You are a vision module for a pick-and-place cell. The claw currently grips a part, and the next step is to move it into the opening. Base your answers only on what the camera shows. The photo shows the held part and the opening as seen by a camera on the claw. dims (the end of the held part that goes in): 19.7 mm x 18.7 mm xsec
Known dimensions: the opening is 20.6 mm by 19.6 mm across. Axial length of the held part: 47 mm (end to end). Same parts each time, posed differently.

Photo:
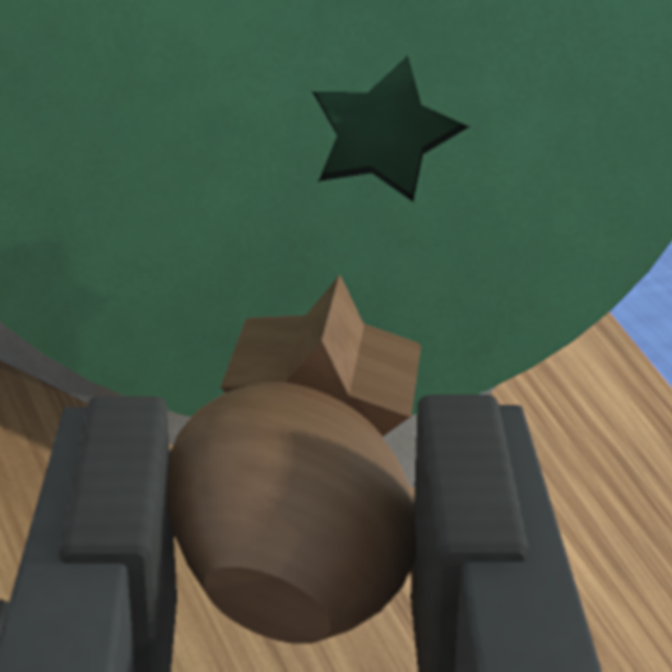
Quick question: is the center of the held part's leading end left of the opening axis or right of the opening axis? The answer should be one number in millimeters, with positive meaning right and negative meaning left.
-8.6
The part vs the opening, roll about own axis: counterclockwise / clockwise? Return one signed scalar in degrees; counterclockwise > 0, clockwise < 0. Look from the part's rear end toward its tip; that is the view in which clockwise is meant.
9
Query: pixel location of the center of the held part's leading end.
(330, 353)
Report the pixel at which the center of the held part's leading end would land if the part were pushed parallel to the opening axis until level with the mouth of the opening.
(324, 223)
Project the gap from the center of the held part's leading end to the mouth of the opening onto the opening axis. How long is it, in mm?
30.3 mm

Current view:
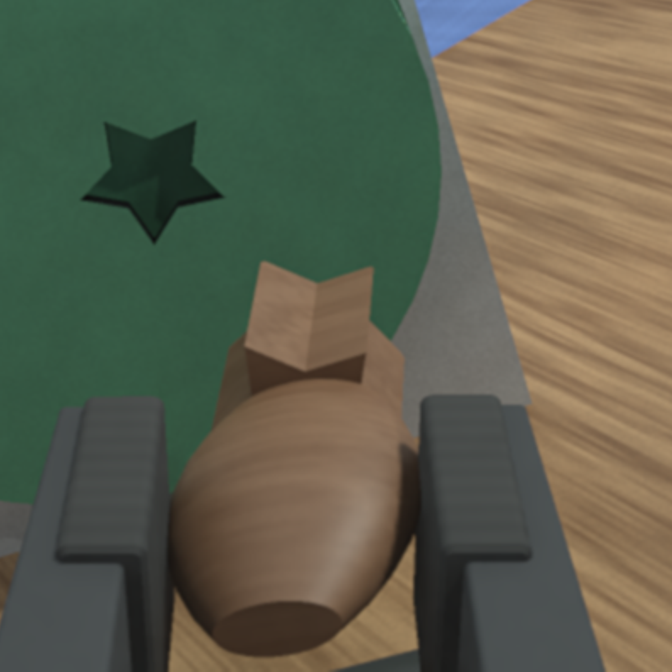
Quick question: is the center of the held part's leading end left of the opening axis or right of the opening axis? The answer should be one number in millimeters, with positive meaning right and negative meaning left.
19.5
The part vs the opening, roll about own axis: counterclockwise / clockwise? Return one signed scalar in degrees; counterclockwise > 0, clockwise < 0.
1
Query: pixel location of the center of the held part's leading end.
(316, 324)
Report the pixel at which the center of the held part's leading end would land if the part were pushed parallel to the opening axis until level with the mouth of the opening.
(289, 141)
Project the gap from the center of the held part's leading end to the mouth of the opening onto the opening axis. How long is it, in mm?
48.9 mm

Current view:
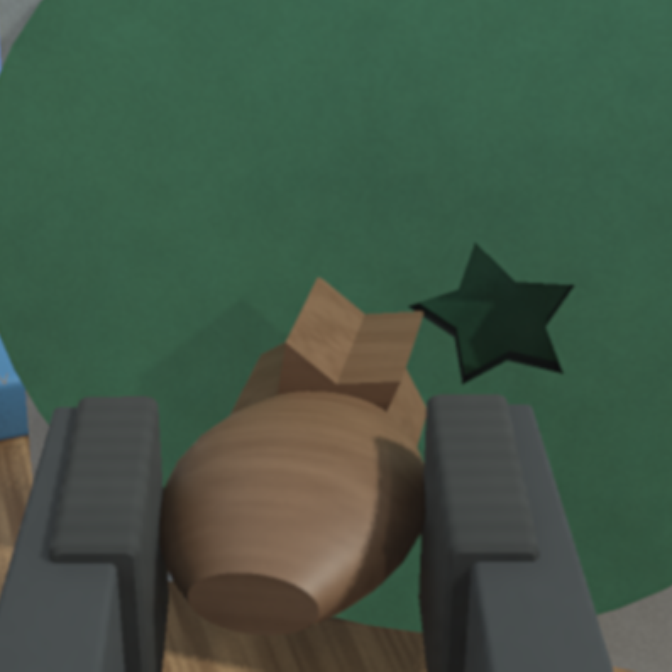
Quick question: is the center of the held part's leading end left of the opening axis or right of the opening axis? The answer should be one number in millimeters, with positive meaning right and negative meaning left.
-14.6
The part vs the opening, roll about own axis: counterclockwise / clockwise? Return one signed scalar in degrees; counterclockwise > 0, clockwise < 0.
6
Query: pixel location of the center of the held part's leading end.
(352, 355)
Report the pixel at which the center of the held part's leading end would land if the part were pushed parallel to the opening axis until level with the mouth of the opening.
(380, 279)
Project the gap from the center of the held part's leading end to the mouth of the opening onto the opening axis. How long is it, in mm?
16.9 mm

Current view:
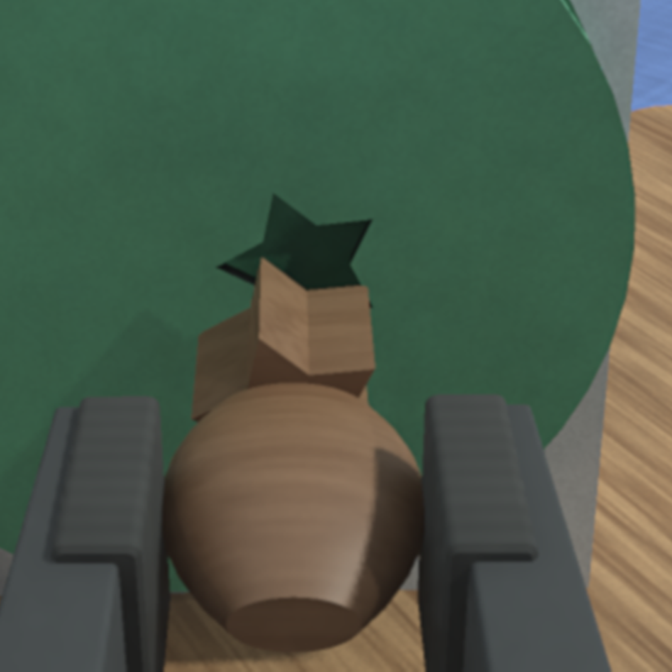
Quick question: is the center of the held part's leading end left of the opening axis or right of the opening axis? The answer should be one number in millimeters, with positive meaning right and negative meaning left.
-1.4
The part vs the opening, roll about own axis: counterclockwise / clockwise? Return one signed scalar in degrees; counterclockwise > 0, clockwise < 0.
-1
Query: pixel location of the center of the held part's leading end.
(291, 330)
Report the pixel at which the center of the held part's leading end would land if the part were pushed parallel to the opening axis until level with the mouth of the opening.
(290, 244)
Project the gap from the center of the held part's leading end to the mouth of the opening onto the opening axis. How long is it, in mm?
19.5 mm

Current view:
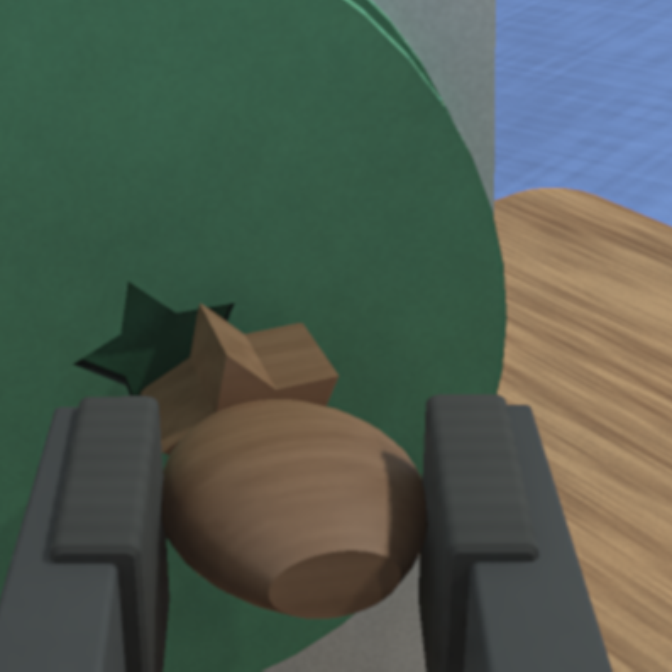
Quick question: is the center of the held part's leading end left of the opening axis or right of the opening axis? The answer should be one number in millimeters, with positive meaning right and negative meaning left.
7.4
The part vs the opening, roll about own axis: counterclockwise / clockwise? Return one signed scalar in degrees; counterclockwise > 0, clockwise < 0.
-2
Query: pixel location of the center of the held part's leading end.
(230, 378)
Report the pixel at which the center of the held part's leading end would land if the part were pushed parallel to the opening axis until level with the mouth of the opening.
(226, 346)
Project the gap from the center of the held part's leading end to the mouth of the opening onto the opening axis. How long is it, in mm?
7.6 mm

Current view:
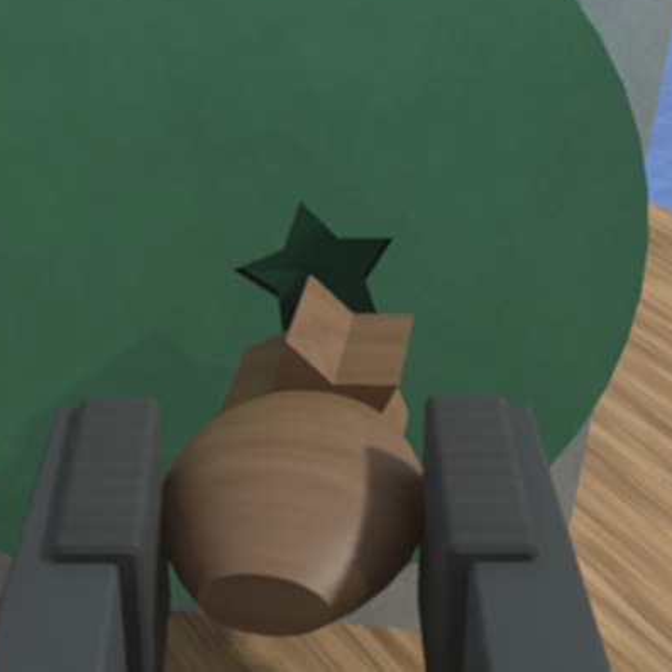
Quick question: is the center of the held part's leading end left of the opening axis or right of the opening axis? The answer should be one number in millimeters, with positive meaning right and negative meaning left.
1.6
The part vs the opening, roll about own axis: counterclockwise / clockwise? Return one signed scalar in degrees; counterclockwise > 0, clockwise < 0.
5
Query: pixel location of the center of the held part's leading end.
(337, 353)
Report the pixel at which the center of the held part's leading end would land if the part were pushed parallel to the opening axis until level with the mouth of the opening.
(330, 265)
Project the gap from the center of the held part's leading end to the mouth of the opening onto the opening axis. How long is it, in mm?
22.0 mm

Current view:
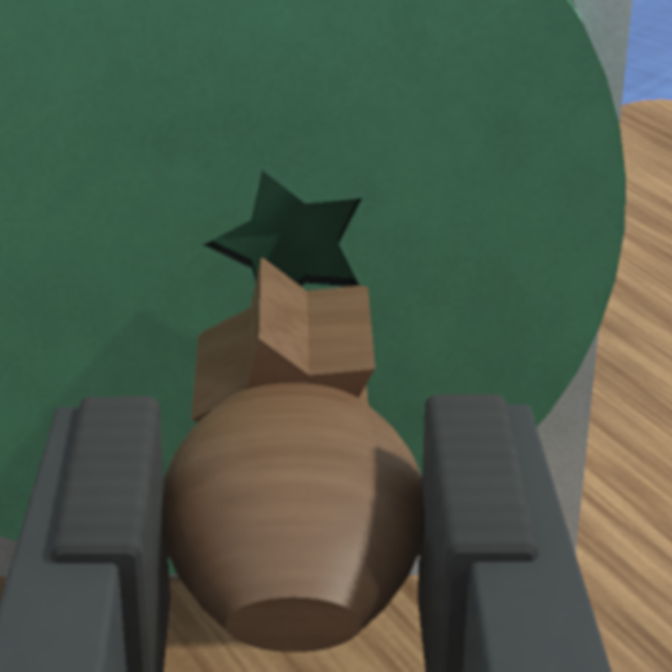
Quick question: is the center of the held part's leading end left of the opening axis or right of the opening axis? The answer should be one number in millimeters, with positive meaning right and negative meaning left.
0.0
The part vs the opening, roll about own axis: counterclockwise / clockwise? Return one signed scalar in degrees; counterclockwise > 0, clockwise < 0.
0
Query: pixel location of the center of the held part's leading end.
(291, 330)
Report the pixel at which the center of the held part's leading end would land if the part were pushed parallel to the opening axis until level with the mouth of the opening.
(290, 244)
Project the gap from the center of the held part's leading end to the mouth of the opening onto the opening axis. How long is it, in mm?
19.6 mm
